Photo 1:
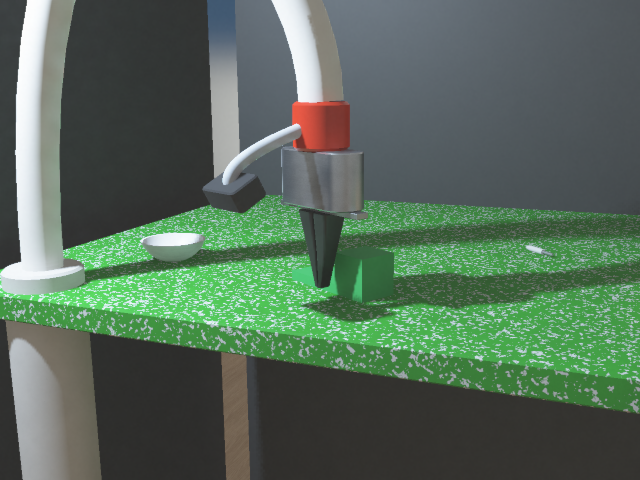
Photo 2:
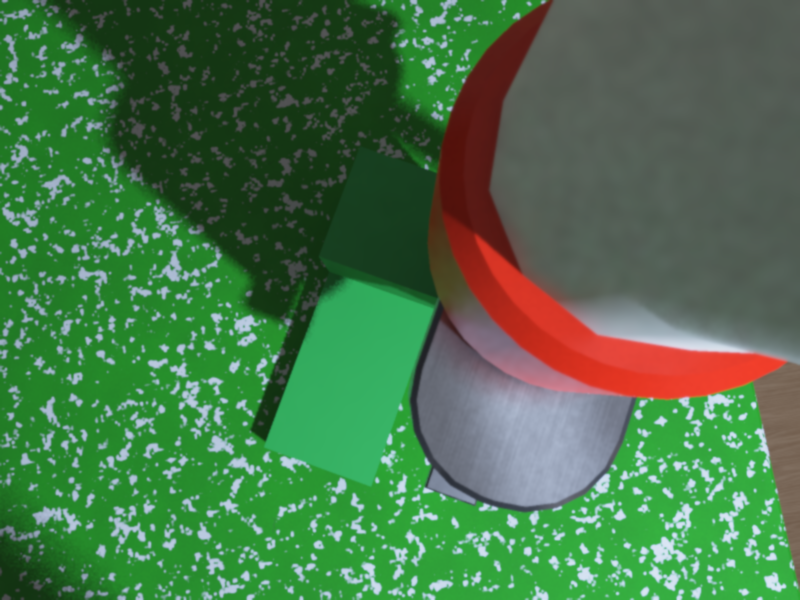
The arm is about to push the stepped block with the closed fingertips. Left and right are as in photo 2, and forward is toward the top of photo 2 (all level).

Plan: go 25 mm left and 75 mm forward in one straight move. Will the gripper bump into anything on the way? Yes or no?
Yes
